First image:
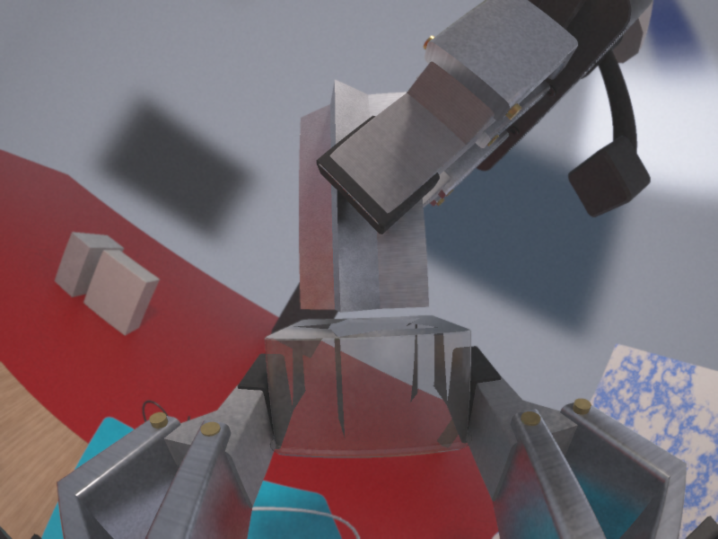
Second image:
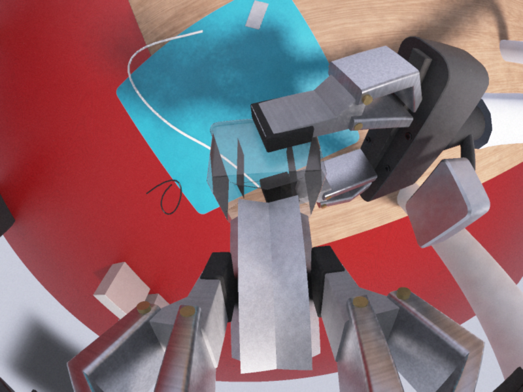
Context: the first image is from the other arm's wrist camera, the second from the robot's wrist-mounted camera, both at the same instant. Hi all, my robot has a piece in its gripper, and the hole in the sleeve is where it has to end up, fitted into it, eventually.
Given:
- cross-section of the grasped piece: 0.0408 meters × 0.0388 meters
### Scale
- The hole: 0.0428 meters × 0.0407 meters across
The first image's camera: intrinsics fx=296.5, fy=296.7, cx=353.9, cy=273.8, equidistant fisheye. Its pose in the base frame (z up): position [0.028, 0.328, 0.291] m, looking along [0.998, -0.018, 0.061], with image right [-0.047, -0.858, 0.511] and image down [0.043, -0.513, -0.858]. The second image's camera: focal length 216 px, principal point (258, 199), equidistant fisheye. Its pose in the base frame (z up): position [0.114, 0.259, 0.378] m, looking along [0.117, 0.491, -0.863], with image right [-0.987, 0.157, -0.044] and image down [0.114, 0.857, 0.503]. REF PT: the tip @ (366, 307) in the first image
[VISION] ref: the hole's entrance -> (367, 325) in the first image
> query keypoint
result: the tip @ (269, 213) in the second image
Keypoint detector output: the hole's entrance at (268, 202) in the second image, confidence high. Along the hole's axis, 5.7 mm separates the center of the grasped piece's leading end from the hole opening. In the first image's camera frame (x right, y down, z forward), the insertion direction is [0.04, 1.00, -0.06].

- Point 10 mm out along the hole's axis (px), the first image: (366, 293)
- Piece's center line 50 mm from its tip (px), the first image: (360, 159)
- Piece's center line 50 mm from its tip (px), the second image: (274, 319)
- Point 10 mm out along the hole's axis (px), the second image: (269, 221)
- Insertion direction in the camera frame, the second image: [-0.03, -0.89, 0.46]
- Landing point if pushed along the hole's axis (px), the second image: (268, 202)
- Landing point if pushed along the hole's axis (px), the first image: (367, 325)
